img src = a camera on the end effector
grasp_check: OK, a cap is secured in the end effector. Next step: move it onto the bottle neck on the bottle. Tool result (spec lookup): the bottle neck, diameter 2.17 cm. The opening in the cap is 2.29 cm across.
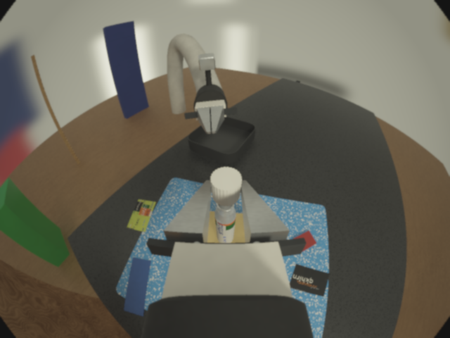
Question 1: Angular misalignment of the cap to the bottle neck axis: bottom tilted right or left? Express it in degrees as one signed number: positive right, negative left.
0
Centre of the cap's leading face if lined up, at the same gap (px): (225, 187)
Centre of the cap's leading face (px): (226, 194)
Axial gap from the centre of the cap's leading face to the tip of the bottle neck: 30.9 mm
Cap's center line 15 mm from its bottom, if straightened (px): (226, 185)
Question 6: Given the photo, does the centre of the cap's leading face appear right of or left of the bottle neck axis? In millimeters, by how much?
0.6 mm right
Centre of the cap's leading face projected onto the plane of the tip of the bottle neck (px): (225, 209)
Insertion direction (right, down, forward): [0.00, 0.70, 0.71]
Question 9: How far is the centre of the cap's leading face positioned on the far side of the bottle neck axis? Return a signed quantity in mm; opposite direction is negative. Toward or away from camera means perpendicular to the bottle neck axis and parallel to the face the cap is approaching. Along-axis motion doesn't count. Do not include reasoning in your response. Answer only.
-9.2
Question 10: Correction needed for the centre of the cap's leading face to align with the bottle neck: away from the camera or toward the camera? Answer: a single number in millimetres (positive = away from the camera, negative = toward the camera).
+9.2
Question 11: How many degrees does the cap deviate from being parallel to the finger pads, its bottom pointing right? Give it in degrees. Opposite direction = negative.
0
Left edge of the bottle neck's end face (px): (216, 203)
